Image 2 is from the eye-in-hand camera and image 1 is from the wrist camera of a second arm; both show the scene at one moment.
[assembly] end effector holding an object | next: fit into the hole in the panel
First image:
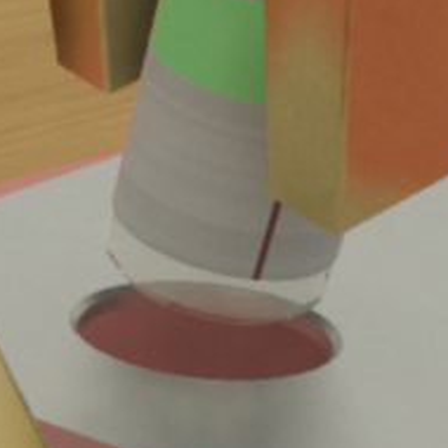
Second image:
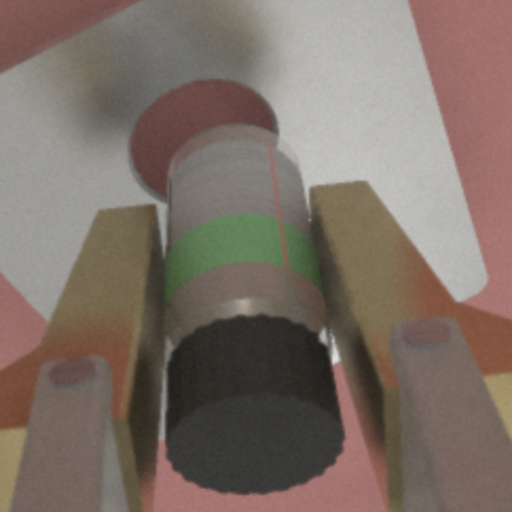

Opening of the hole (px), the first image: (203, 326)
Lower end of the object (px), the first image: (209, 276)
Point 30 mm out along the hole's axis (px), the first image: (231, 44)
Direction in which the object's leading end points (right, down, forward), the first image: [-0.12, 0.86, 0.49]
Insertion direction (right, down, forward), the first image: [-0.01, 0.94, 0.34]
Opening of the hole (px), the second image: (204, 146)
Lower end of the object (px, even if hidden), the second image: (233, 171)
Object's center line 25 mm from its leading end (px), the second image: (241, 272)
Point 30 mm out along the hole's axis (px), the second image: (248, 258)
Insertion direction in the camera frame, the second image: [-0.25, -0.58, 0.78]
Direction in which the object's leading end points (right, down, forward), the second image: [-0.05, -0.62, 0.79]
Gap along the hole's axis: 3.6 mm
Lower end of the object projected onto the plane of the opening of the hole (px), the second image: (228, 160)
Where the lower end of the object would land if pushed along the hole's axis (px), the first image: (206, 307)
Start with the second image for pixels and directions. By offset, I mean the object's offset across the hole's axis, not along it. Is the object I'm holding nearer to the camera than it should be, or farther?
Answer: It's farther than it should be.
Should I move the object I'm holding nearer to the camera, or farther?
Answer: I should move it nearer.
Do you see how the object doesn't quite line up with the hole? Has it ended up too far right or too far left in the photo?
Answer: It's ended up too far right.
